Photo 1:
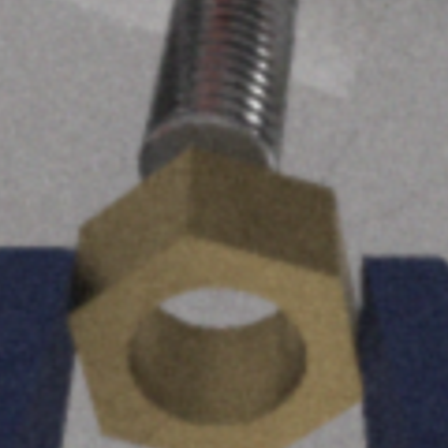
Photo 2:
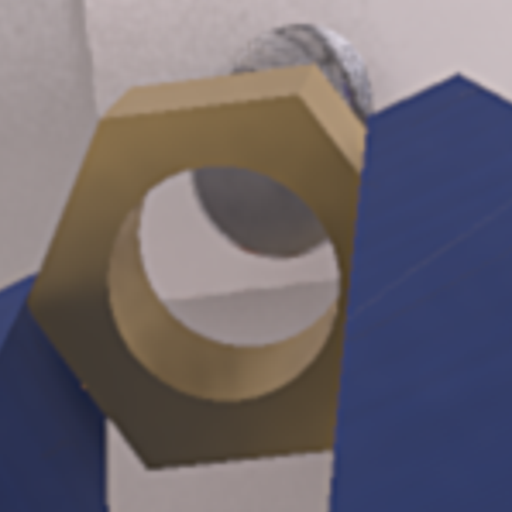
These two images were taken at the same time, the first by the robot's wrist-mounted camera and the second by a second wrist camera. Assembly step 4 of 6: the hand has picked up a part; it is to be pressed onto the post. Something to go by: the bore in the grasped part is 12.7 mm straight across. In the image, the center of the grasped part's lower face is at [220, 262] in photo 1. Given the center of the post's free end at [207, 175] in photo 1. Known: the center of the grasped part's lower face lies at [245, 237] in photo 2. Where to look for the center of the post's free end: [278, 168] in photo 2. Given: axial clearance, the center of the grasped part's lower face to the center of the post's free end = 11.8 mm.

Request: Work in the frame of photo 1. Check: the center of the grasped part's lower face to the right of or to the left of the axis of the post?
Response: Right
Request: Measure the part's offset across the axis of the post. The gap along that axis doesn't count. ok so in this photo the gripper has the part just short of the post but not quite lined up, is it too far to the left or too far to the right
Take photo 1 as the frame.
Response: too far to the right
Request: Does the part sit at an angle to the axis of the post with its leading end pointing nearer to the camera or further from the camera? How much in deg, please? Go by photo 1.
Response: 2° further
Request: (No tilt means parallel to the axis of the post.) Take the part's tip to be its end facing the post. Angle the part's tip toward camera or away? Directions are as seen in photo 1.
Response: toward
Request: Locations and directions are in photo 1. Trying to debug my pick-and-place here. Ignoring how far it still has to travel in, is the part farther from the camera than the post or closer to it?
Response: Closer
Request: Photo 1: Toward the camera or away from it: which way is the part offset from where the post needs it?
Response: Toward
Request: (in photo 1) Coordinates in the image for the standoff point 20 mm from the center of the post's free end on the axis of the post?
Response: [177, 353]
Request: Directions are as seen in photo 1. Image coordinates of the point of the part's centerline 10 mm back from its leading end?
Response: [217, 357]
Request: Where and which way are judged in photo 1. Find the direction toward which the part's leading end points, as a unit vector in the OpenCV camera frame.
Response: [0.00, -0.43, 0.90]
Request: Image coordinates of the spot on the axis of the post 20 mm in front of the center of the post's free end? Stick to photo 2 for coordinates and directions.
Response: [262, 222]
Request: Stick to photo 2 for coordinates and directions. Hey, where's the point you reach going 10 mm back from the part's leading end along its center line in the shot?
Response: [223, 282]
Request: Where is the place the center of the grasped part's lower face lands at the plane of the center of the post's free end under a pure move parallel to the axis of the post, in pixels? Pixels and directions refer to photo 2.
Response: [256, 204]
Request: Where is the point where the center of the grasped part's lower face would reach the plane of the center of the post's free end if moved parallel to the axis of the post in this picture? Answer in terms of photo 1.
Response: [234, 164]
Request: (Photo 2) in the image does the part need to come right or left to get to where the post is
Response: right
